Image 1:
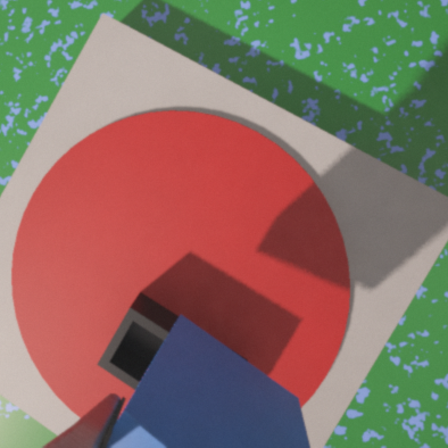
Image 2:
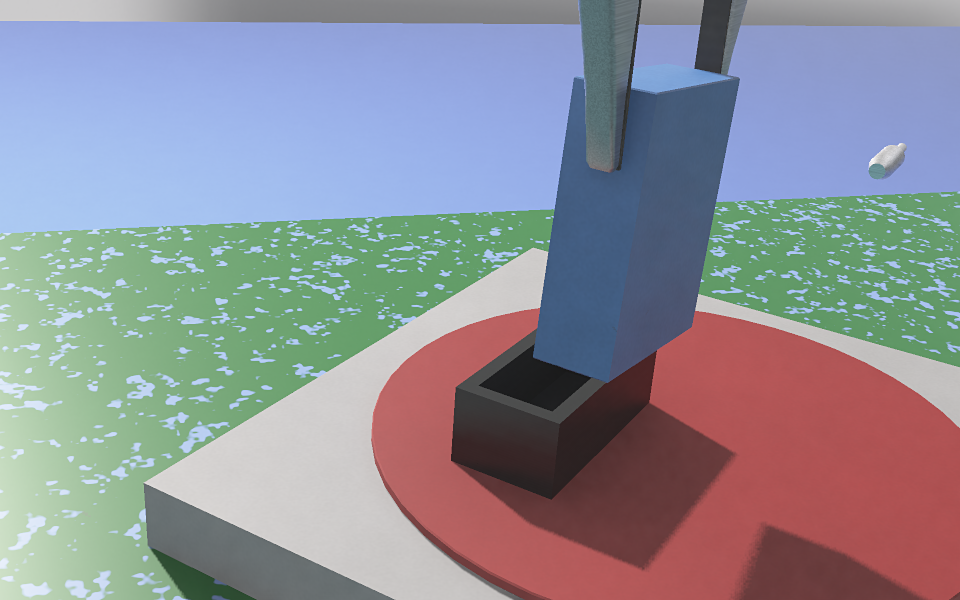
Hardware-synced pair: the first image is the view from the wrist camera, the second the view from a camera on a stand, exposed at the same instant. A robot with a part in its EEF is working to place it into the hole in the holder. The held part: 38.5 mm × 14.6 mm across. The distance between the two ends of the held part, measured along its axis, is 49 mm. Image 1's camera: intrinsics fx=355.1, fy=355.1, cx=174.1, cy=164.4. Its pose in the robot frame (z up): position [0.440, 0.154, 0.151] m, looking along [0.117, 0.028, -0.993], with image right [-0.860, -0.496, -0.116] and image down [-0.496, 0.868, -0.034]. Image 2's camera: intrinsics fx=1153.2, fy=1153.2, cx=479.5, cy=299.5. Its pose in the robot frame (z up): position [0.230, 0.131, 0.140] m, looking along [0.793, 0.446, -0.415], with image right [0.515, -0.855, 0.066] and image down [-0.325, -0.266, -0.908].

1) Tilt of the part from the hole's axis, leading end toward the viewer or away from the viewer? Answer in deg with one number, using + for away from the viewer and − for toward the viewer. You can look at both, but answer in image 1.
3
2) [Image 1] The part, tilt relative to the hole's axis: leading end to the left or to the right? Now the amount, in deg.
6 degrees right
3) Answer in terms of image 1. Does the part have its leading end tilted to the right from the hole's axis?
yes
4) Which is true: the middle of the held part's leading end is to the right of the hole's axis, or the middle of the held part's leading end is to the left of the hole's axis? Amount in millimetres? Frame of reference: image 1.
15.6 mm right
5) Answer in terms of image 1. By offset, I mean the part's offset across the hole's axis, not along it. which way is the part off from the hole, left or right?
right
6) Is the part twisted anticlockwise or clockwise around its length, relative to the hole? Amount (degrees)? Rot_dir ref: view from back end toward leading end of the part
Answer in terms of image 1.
1 degree clockwise
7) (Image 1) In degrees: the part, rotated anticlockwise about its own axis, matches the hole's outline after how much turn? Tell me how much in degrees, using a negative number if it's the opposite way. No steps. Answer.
1
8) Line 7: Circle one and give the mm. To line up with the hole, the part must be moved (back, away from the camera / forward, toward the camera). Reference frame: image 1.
Back, away from the camera, 9.6 mm
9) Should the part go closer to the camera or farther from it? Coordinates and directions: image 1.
Farther
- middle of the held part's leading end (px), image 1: (224, 375)
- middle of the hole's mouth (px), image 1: (172, 375)
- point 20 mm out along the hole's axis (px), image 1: (163, 416)
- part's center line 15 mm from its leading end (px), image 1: (219, 405)
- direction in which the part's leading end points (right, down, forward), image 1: [0.21, 0.09, 0.97]
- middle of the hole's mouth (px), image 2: (563, 359)
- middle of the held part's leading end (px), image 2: (616, 342)
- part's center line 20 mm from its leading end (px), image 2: (634, 239)
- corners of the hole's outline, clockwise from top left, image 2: (478, 385), (572, 315), (639, 336), (552, 411)
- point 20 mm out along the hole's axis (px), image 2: (572, 269)
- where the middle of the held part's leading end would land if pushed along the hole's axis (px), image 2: (609, 402)
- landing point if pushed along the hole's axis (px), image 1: (223, 353)
